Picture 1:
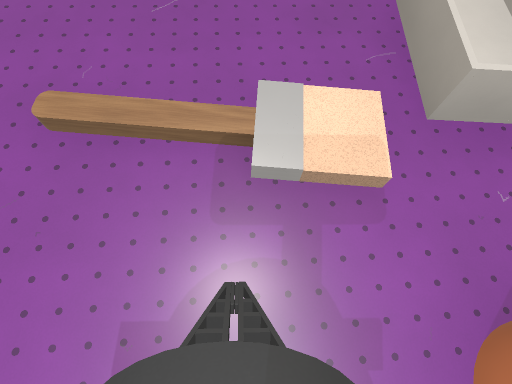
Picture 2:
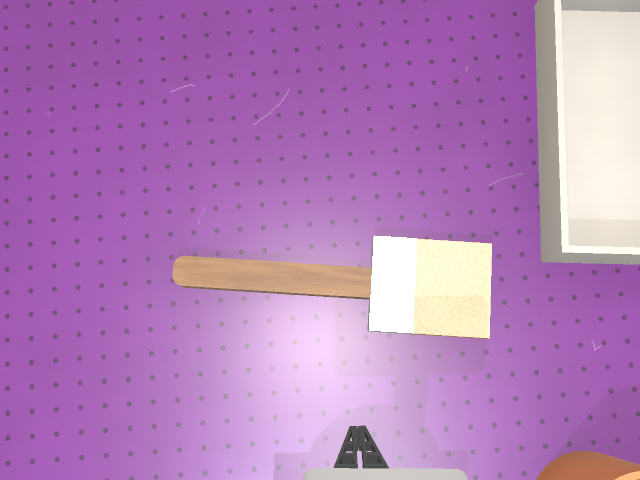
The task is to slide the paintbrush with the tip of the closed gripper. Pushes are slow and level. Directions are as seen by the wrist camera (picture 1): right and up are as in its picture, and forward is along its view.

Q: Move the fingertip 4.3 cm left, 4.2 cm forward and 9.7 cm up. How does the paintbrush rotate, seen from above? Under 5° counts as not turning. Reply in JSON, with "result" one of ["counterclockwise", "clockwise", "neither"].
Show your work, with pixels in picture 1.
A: The push goes from (235, 286) to (166, 97).
In picture 1, it goes mostly up.
The center of mass is at (254, 127).
The push's line passes left of the center of mass.
Pushing up, left of the center of mass, turns it clockwise.
Answer: {"result": "clockwise"}

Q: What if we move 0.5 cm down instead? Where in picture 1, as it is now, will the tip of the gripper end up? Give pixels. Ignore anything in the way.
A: (235, 298)

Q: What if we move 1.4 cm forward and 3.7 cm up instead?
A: (237, 202)
